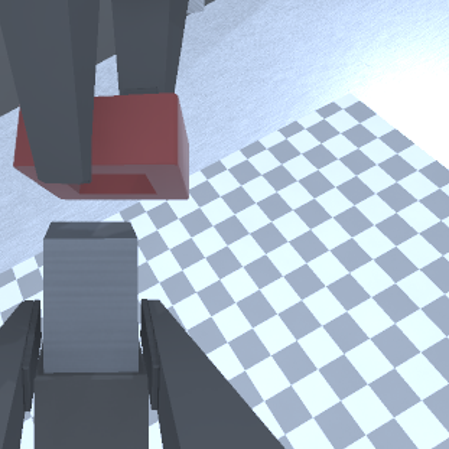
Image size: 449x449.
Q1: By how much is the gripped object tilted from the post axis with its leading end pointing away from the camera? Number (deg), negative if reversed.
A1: -19
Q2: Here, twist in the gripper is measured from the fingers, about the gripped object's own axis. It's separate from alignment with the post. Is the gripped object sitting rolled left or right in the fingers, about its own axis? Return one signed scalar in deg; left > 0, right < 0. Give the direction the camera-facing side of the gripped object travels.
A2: -14
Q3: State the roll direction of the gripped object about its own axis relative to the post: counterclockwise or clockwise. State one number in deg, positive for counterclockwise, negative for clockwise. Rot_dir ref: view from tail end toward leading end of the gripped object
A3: -15
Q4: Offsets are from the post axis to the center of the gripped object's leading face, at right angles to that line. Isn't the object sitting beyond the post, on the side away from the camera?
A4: Yes
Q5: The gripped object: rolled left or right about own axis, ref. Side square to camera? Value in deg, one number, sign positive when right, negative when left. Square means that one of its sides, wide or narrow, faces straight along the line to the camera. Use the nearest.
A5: -13
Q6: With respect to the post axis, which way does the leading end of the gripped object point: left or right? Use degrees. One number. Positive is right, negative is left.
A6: -3
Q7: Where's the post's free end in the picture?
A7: x=90, y=229
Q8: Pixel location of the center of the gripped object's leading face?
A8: x=109, y=184
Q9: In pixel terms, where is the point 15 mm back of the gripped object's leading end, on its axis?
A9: x=111, y=129
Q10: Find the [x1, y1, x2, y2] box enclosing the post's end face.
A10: [43, 221, 137, 238]
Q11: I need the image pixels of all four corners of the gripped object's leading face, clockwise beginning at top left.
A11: x=10, y=166, x=177, y=163, x=189, y=200, x=60, y=199
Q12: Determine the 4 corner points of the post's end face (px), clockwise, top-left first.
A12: x=50, y=221, x=130, y=221, x=137, y=238, x=43, y=238
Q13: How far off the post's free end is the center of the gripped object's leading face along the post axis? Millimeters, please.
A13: 10.6 mm
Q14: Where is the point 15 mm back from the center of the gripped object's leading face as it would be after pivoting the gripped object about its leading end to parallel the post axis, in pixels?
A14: x=108, y=126
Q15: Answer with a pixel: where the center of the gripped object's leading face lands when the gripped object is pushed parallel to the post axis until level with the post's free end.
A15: x=109, y=226
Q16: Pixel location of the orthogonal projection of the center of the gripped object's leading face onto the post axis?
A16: x=90, y=186
